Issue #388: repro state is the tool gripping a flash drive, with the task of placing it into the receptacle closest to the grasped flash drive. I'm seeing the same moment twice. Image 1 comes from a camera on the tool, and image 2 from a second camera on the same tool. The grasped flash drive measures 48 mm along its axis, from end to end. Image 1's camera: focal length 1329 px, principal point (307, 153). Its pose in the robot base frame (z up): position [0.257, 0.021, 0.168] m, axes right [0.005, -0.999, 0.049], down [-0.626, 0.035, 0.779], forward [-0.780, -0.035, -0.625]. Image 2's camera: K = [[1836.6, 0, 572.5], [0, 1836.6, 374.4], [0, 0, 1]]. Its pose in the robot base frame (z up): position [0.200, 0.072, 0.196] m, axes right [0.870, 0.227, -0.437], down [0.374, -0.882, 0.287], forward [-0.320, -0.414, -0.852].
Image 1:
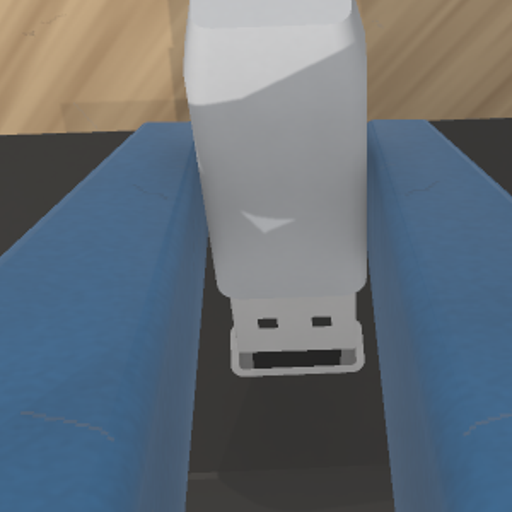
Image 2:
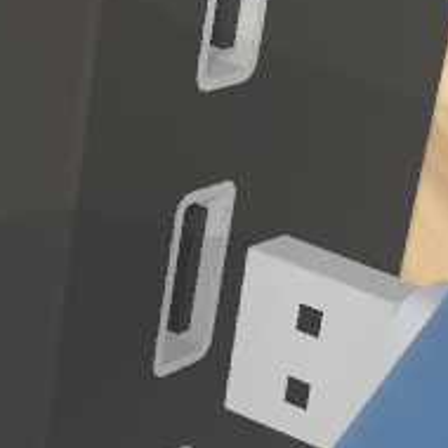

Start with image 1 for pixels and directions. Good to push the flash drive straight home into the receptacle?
Not yet. Tilt the flash drive's rear end 2° right, pivoting on its tip. Move the flash drive 2.3 mm away from the camera. Then guide it straight in.
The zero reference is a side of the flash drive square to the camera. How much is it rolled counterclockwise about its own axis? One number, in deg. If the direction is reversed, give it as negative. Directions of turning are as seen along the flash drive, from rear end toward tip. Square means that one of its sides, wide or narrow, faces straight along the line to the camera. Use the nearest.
-3
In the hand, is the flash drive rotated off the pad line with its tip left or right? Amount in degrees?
Right, 2°
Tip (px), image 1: (296, 332)
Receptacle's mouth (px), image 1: (297, 346)
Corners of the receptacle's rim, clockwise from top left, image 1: (238, 329), (353, 324), (356, 364), (239, 369)
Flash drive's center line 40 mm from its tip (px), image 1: (276, 70)
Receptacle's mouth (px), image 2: (194, 279)
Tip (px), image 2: (252, 320)
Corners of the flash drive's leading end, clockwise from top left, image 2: (245, 245), (284, 232), (259, 391), (221, 408)
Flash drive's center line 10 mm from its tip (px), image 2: (375, 370)
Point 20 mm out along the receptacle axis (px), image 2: (433, 385)
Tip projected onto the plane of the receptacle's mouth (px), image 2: (174, 285)
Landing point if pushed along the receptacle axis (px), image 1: (296, 365)
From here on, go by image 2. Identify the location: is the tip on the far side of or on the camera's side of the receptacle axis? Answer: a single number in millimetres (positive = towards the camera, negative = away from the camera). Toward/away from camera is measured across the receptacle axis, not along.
2.1
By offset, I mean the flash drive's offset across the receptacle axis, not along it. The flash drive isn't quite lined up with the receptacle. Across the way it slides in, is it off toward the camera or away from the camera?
toward
